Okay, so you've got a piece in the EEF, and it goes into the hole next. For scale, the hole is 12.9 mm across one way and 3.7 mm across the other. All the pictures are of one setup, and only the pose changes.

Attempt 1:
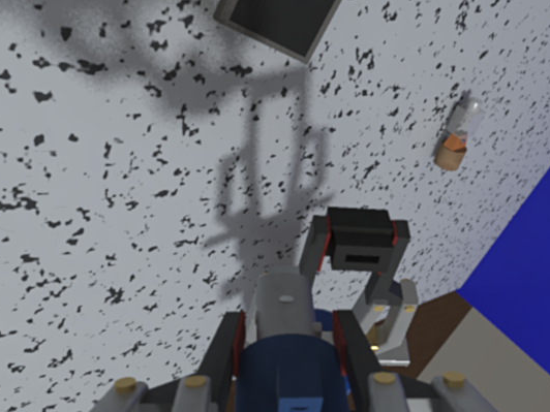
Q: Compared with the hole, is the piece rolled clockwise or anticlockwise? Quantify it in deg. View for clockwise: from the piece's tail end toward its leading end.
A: Anticlockwise, 1 deg
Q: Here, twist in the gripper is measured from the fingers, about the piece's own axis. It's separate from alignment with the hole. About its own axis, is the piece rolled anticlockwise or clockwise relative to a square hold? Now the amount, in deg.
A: Clockwise, 5 deg
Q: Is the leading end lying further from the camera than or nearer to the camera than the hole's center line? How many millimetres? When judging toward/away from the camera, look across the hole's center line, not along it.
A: Nearer, 8.0 mm
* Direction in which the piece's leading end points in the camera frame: [-0.05, -0.64, 0.76]

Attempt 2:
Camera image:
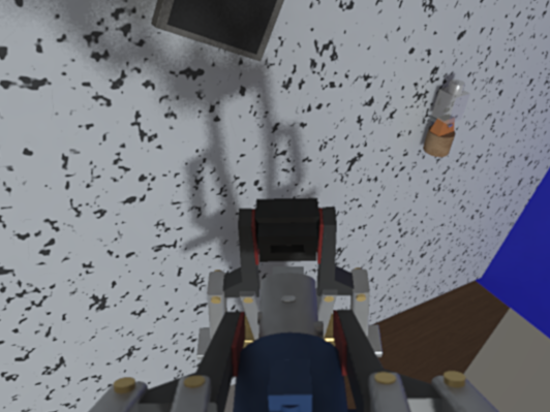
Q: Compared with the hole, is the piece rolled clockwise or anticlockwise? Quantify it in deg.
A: 0 deg
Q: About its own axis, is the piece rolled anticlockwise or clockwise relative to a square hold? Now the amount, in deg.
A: 0 deg
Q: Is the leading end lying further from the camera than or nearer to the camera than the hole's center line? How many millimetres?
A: 0.0 mm
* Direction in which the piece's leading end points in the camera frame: [-0.01, -0.63, 0.77]

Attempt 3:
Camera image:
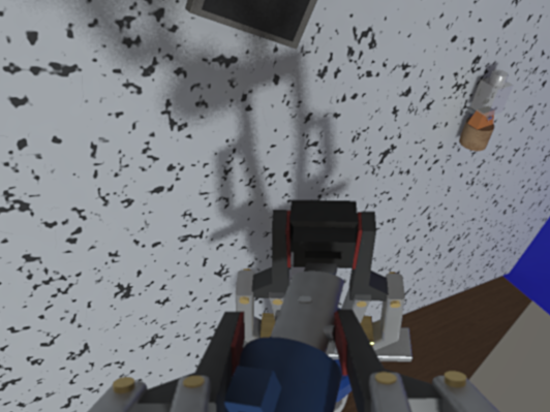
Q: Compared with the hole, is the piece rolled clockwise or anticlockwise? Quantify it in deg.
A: Anticlockwise, 13 deg
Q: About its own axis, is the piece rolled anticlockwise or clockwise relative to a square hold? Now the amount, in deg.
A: Anticlockwise, 14 deg
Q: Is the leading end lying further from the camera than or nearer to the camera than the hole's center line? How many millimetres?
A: Further, 1.6 mm
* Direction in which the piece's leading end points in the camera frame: [0.27, -0.69, 0.67]

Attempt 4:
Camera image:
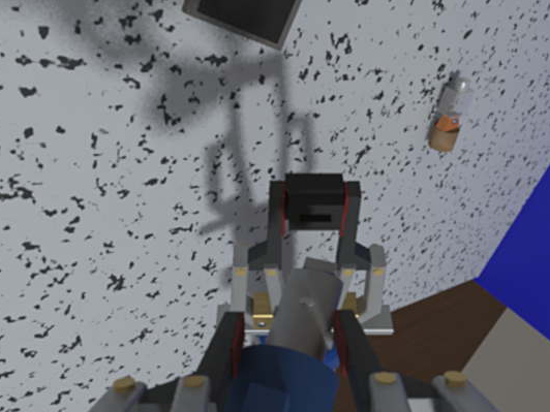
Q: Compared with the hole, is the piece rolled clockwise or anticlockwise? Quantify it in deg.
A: 0 deg
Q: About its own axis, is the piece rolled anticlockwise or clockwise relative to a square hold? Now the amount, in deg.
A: Anticlockwise, 1 deg
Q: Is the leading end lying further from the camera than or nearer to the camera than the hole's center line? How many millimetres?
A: Nearer, 3.2 mm
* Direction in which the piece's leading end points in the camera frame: [0.28, -0.76, 0.59]

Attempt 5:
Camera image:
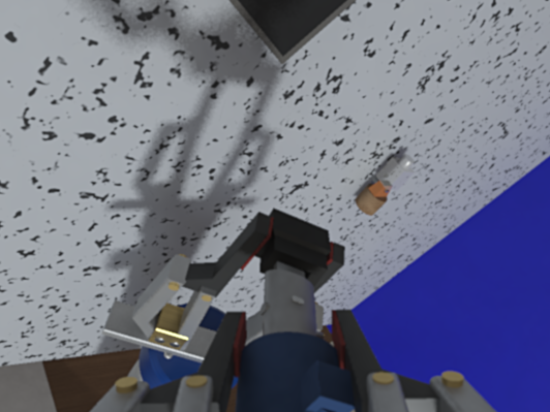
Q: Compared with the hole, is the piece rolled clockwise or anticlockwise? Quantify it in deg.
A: Clockwise, 1 deg
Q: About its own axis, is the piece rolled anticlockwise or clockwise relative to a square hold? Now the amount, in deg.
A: Clockwise, 30 deg
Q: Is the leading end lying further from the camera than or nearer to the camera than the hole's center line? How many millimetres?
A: Nearer, 3.4 mm
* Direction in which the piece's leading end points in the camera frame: [-0.02, -0.63, 0.77]

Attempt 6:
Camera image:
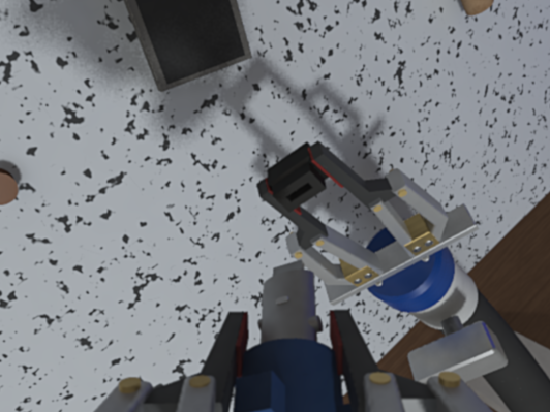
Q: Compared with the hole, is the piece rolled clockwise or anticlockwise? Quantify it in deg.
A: Clockwise, 15 deg
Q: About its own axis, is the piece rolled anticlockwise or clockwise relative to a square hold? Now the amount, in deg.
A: Anticlockwise, 23 deg
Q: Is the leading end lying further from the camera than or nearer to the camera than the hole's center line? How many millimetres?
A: Nearer, 10.6 mm
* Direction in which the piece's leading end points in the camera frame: [0.00, -0.69, 0.73]

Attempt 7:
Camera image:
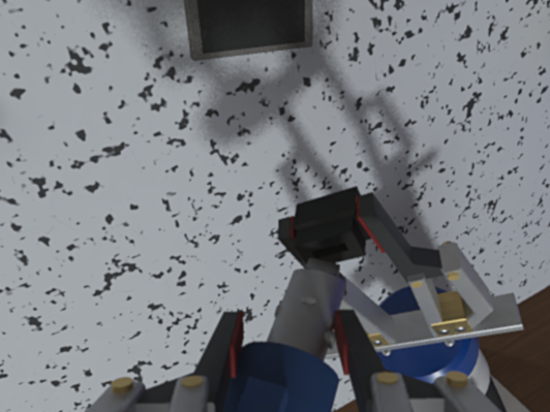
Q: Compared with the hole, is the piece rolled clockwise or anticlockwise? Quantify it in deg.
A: Clockwise, 26 deg
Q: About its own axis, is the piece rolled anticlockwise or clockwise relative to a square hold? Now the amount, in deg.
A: Anticlockwise, 2 deg
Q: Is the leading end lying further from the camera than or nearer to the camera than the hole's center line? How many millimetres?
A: Further, 2.4 mm
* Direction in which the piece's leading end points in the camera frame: [0.31, -0.73, 0.61]

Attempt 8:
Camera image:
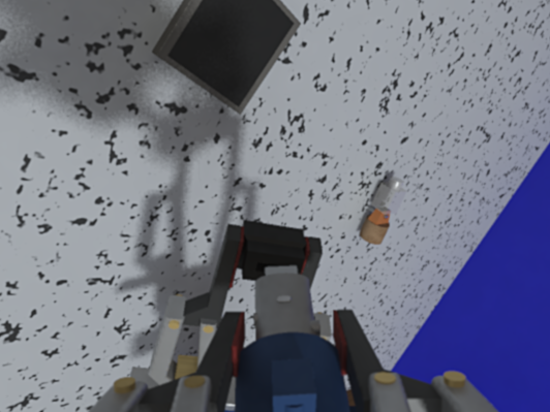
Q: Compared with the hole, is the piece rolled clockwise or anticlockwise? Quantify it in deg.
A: Anticlockwise, 14 deg
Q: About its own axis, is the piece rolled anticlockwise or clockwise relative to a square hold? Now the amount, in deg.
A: 0 deg
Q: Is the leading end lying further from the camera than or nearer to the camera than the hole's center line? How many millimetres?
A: Nearer, 4.1 mm
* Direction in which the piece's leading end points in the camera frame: [-0.07, -0.63, 0.77]
